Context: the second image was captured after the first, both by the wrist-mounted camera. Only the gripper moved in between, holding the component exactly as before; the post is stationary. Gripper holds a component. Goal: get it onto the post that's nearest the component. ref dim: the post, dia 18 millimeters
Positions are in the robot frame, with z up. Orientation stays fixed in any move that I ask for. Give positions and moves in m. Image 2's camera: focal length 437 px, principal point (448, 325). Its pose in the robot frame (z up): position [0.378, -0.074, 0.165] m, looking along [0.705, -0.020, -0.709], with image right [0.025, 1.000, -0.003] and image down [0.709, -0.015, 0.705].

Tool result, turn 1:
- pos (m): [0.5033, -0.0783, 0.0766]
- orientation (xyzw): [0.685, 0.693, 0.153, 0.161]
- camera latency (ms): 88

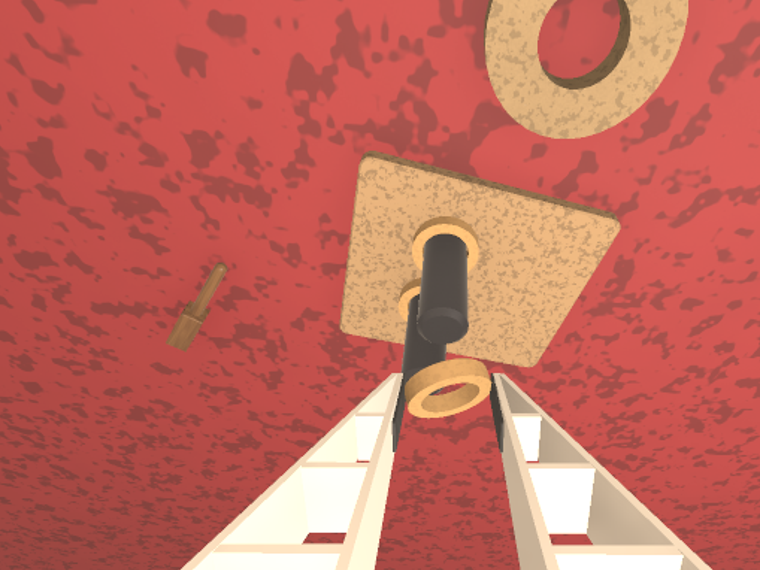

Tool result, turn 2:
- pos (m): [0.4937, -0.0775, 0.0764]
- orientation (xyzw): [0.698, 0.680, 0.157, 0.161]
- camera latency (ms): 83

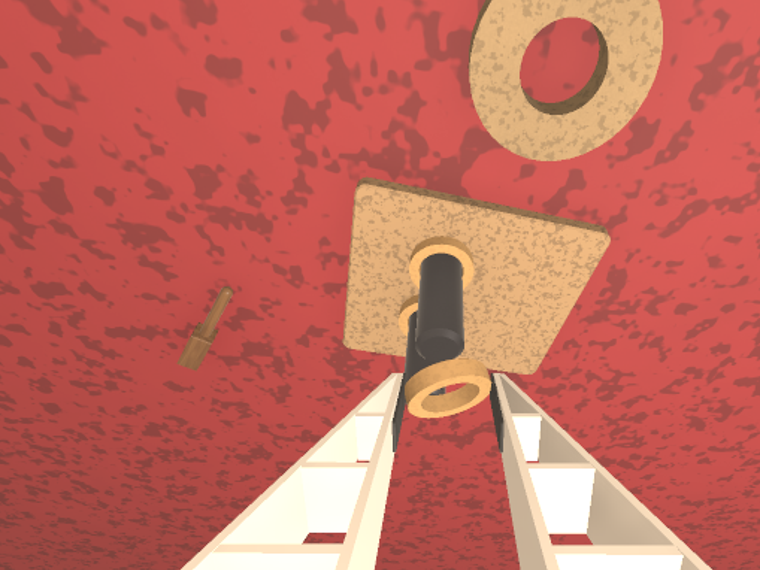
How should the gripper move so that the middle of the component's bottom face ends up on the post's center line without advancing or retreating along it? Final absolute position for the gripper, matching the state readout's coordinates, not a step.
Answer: [0.4964, -0.0798, 0.0764]
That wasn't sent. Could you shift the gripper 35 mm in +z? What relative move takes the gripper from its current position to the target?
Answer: [0.0000, 0.0000, 0.0350]
